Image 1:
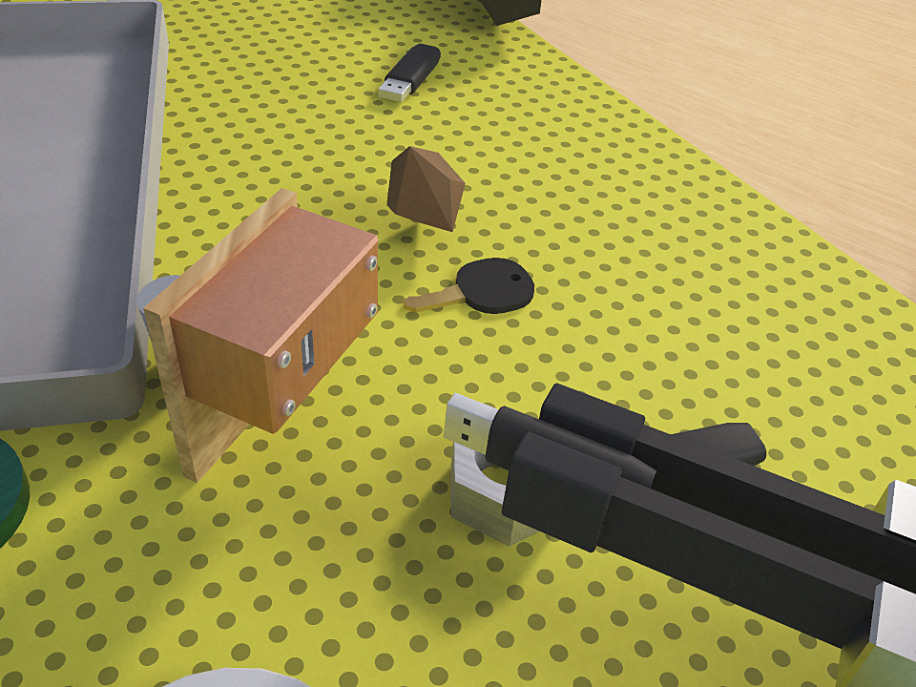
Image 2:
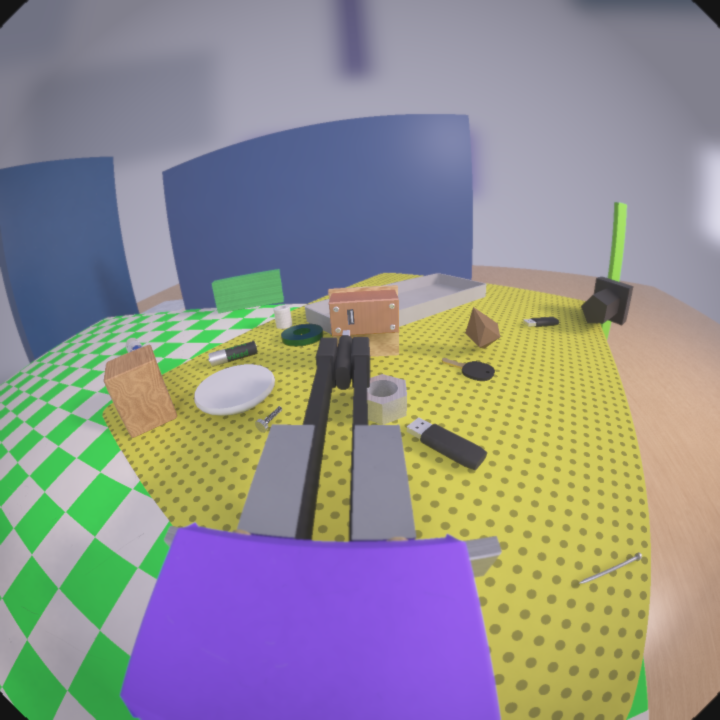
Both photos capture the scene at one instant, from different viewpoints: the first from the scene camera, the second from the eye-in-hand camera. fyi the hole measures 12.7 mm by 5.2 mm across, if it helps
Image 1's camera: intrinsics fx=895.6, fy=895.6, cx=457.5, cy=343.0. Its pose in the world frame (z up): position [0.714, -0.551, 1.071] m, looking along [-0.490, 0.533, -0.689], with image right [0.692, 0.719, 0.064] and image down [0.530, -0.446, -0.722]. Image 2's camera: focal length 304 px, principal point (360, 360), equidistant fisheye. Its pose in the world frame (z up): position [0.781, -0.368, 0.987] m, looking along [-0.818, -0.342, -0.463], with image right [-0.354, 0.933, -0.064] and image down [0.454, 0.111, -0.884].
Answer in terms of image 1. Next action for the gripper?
Twist the grasped part 3° anticlockwise, as seen from its back end. Move the grasped part 1.3 mm toward the top of the picture and 0.7 mm away from the viewer. Then push it straight in.
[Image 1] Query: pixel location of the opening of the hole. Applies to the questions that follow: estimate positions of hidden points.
(307, 352)
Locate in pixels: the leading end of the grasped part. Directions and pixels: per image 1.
(448, 415)
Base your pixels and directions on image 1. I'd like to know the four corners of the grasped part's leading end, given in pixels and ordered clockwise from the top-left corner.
(454, 391), (450, 426), (442, 437), (446, 403)
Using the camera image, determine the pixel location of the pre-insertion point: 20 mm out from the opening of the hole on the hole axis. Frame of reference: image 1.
(376, 380)
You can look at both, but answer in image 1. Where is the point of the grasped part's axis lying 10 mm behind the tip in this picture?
(486, 430)
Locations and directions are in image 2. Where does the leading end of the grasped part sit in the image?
(346, 338)
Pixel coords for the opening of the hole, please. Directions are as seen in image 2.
(350, 317)
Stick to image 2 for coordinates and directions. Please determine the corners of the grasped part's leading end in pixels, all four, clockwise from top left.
(342, 330), (349, 330), (350, 346), (343, 346)
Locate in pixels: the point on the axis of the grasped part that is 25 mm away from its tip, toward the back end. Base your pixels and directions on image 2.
(344, 356)
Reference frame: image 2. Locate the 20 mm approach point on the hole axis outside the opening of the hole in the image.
(349, 326)
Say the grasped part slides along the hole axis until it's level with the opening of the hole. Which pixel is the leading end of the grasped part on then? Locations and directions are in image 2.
(348, 317)
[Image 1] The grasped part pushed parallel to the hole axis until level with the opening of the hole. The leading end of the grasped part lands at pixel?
(304, 357)
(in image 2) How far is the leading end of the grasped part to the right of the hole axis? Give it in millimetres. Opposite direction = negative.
-1.4
